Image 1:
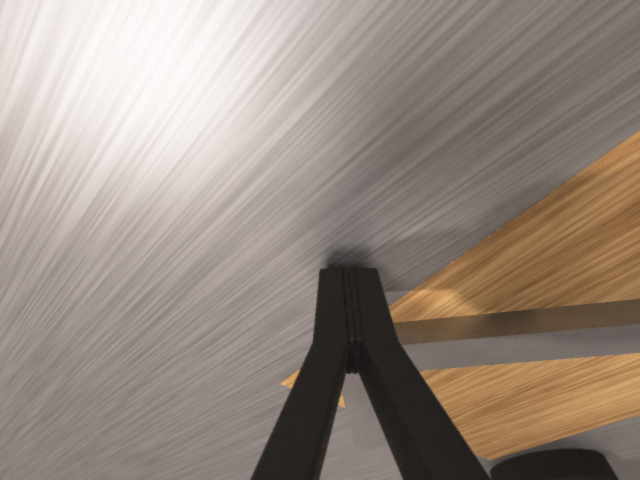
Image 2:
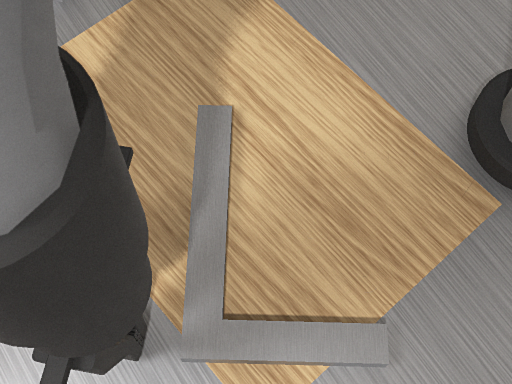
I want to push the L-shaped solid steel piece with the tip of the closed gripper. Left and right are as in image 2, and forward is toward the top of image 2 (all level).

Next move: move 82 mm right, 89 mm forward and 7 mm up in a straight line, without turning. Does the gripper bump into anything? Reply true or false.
true
